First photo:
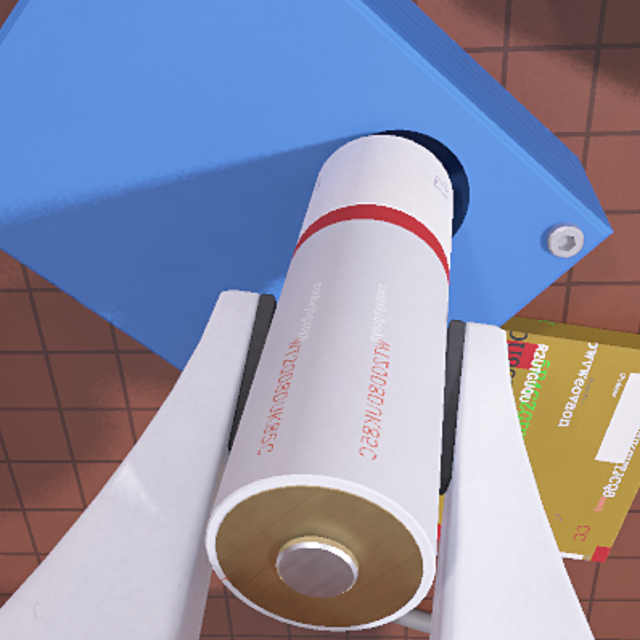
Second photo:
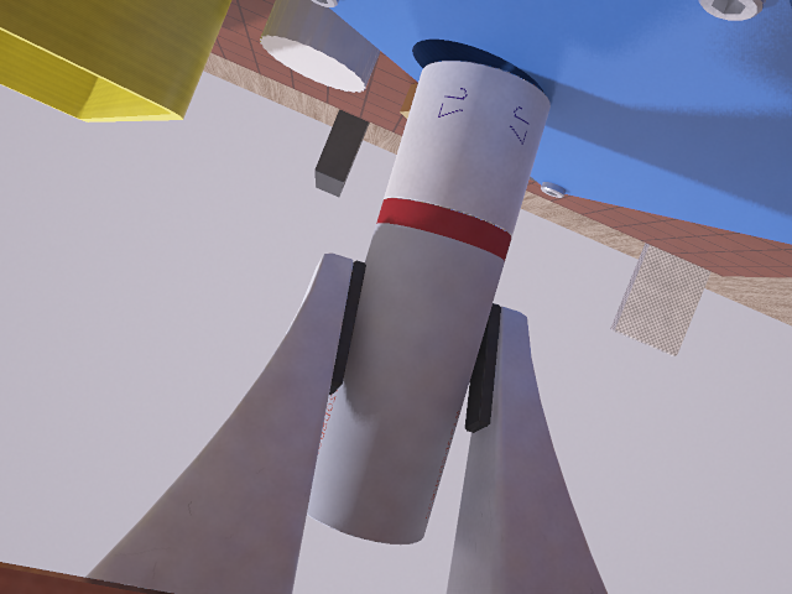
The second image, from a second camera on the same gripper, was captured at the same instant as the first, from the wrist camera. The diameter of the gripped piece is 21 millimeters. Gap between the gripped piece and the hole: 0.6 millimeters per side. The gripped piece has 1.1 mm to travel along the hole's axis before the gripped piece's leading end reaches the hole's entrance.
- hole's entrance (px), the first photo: (396, 198)
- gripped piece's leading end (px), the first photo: (383, 198)
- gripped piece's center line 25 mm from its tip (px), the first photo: (367, 288)
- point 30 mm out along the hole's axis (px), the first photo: (401, 302)
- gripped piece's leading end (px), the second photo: (485, 89)
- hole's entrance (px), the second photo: (477, 76)
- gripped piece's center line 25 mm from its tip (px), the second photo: (440, 240)
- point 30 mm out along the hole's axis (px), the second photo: (405, 253)
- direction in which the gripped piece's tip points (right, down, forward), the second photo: [0.29, -0.96, 0.03]
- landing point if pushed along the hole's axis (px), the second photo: (488, 82)
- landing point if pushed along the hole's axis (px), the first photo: (383, 195)

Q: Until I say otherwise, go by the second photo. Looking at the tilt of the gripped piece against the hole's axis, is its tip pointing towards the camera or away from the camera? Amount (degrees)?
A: 1 degree away

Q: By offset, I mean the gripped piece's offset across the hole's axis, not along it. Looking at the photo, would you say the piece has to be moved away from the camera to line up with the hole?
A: No

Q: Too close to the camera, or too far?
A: Too far.

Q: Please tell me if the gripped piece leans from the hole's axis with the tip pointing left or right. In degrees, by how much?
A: 6 degrees left

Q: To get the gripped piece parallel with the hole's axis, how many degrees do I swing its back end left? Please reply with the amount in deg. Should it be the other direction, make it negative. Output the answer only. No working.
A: 6

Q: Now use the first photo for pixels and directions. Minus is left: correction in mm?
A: 2.0 mm
